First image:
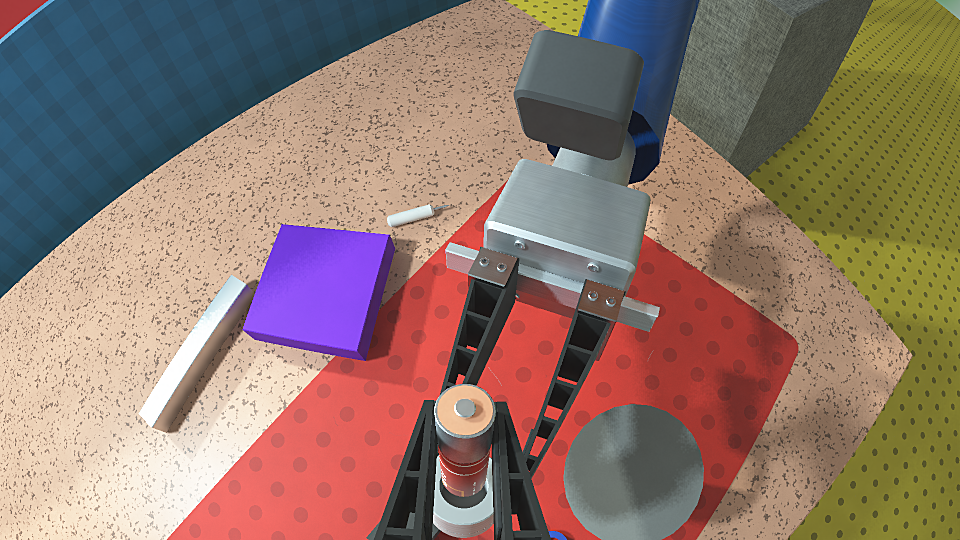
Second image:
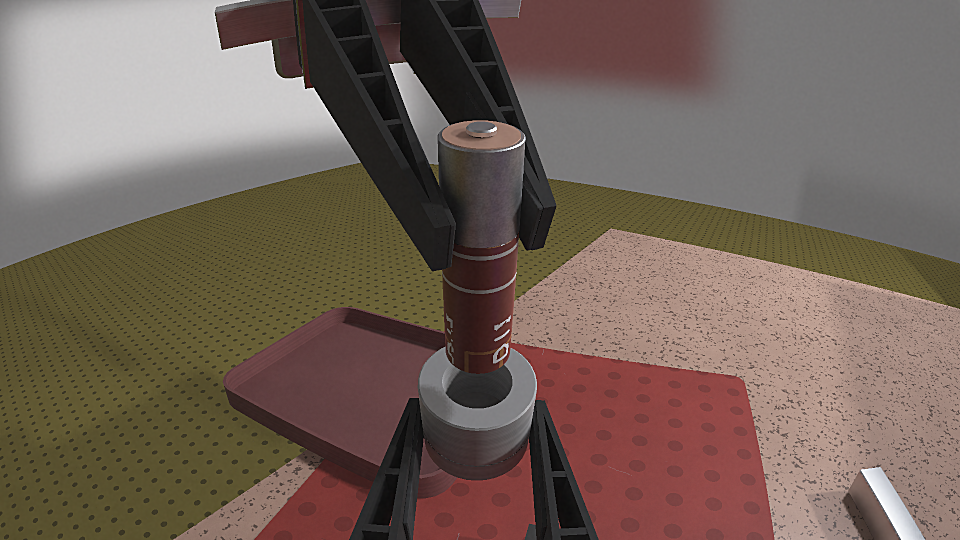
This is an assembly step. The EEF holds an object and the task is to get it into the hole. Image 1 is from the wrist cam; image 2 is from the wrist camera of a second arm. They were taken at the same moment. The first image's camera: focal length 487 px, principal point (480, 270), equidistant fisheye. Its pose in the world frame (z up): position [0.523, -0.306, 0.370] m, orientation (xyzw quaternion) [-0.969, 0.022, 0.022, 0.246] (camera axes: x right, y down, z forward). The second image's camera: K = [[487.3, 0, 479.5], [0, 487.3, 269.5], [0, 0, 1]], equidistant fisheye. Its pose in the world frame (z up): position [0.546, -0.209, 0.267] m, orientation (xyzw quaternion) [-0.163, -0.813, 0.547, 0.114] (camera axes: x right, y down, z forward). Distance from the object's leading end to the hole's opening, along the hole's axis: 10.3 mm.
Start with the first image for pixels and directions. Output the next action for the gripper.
It's lined up and straight, so slide it straight in.
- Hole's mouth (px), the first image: (463, 485)
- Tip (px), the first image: (463, 476)
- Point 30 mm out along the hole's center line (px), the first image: (464, 455)
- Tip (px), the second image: (477, 350)
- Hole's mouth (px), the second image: (477, 380)
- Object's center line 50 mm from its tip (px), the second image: (481, 133)
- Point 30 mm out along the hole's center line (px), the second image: (479, 280)
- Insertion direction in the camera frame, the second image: [-0.01, 0.80, 0.60]
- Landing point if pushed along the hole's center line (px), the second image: (477, 380)
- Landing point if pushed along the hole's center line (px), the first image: (463, 485)
